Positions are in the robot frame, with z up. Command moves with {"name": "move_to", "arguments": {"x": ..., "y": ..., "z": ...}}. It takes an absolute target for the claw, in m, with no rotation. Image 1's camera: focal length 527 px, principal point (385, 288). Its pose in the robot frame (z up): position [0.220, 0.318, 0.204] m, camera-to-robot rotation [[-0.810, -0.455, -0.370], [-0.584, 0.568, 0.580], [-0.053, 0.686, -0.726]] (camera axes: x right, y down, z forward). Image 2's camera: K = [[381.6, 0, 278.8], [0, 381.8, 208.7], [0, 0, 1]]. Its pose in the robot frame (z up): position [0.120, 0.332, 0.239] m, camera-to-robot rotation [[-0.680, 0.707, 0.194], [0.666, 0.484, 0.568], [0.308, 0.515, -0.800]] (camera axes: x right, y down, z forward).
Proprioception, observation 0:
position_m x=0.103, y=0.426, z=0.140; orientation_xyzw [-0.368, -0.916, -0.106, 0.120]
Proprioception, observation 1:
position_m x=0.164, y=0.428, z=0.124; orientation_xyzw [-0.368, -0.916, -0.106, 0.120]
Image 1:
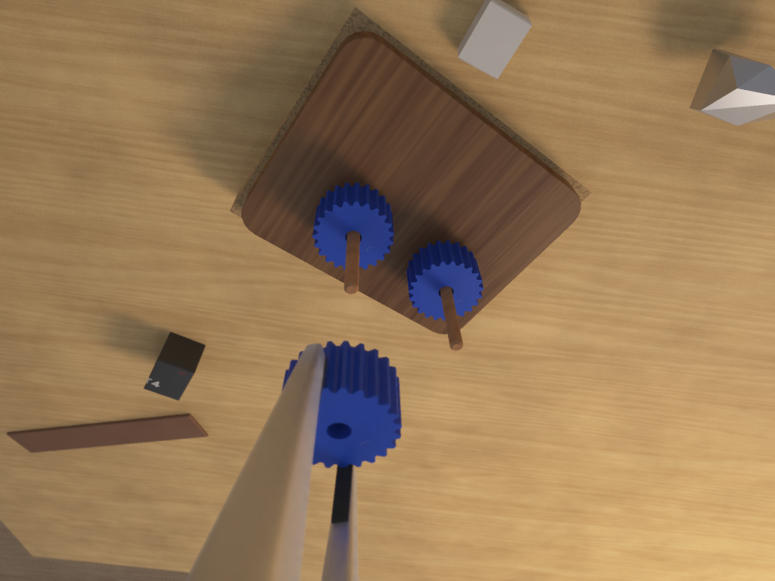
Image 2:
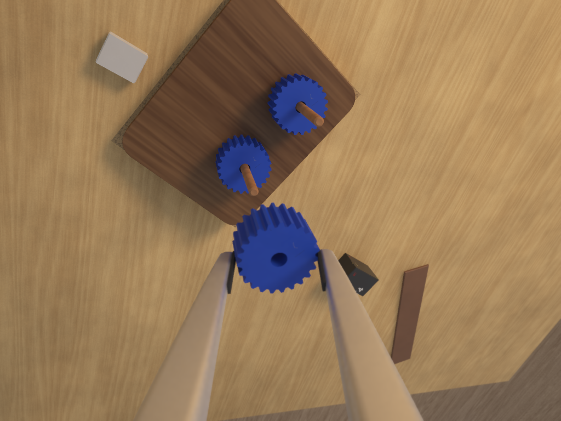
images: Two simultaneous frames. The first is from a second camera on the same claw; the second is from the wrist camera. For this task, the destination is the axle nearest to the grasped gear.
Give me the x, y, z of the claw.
x=0.164, y=0.428, z=0.124
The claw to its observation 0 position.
{"name": "move_to", "arguments": {"x": 0.103, "y": 0.426, "z": 0.140}}
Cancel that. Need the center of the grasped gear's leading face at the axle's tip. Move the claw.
{"name": "move_to", "arguments": {"x": 0.163, "y": 0.432, "z": 0.081}}
